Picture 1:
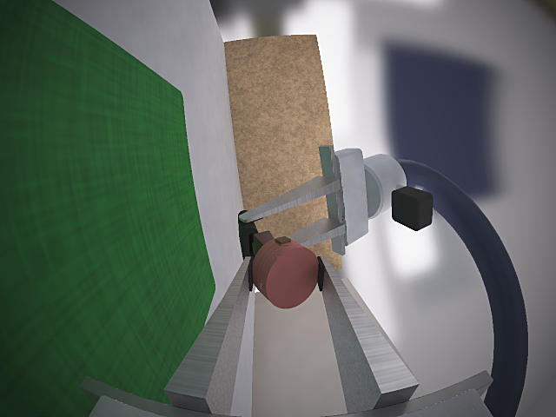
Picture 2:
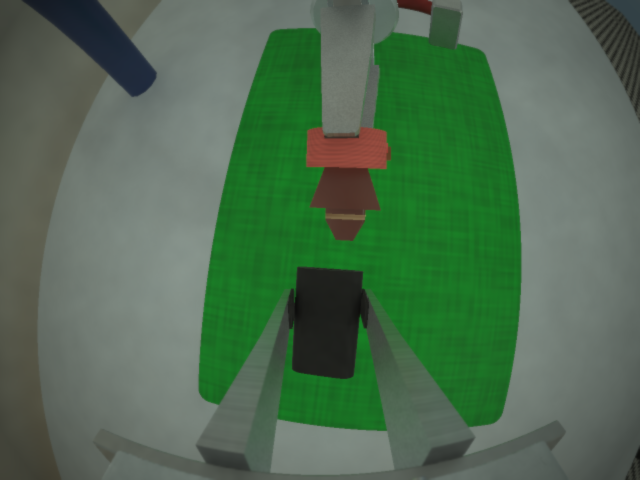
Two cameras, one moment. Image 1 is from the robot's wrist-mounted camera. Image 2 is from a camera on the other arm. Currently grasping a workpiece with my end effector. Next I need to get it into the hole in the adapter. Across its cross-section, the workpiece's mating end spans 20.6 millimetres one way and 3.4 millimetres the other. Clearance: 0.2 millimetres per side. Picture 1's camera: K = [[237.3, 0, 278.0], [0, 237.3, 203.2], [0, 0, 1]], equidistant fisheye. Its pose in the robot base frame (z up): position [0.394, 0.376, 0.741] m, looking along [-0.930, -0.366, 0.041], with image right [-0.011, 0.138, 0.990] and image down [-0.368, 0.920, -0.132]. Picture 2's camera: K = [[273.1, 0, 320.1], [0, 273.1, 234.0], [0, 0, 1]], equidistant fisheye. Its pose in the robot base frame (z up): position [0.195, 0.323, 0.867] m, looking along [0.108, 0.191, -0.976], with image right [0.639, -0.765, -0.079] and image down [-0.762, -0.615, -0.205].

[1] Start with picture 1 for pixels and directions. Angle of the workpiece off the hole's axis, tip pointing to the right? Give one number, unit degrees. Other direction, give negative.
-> -17.3
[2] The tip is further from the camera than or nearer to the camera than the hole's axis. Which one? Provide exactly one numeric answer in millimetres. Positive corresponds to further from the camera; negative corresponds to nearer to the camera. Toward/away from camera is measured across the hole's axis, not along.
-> -5
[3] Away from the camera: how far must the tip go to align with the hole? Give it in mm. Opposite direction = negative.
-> +5
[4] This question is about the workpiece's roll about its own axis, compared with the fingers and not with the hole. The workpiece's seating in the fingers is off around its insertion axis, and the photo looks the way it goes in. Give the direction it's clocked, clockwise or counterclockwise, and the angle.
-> counterclockwise, 4.4°
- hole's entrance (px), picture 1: (251, 245)
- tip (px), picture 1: (253, 247)
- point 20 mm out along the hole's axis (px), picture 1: (254, 255)
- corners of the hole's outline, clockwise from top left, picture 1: (248, 234), (253, 234), (254, 256), (249, 257)
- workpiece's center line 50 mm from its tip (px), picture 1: (288, 275)
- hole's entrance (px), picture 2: (333, 269)
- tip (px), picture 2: (344, 240)
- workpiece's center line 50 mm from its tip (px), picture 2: (346, 143)
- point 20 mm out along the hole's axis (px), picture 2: (335, 232)
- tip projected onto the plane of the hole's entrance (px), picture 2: (342, 270)
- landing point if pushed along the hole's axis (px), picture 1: (251, 240)
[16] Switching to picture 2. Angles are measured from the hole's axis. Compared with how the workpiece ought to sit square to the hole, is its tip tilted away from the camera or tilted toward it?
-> Away from the camera
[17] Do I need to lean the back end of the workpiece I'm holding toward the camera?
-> No.
